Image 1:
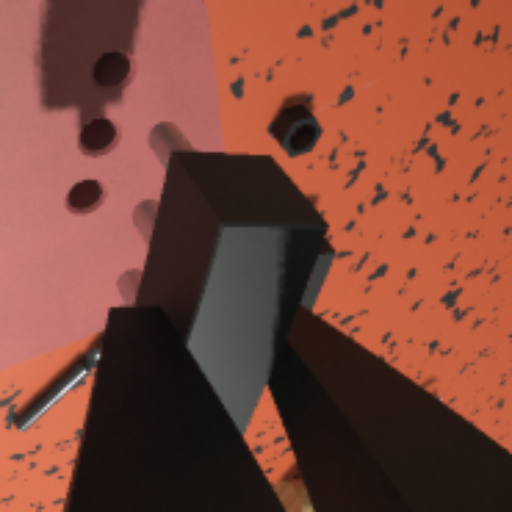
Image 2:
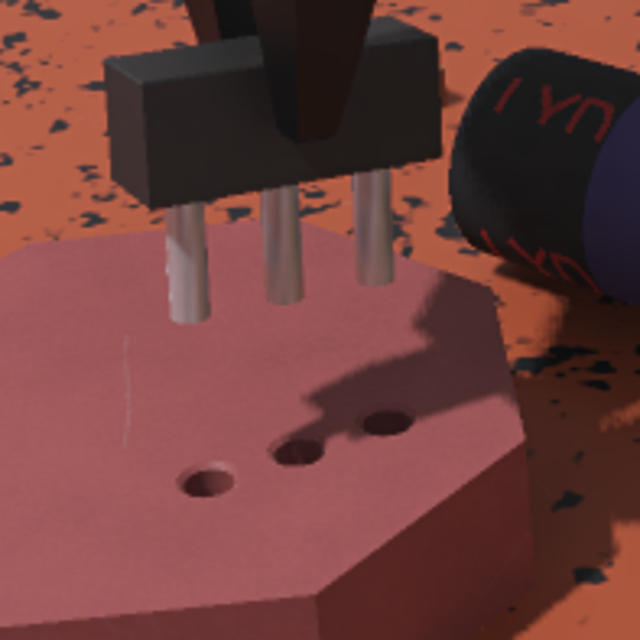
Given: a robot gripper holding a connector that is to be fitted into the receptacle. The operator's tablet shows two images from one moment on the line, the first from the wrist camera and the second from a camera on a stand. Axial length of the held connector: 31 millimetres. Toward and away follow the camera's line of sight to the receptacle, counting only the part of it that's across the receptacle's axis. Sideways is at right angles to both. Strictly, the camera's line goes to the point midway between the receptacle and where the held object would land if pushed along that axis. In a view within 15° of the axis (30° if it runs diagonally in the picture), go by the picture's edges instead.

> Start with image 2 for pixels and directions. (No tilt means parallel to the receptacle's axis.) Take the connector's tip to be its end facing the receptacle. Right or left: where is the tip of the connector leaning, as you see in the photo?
left
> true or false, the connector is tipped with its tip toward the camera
true
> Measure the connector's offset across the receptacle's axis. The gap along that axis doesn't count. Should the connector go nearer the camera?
Yes
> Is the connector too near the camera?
No
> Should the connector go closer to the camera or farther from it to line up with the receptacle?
Closer
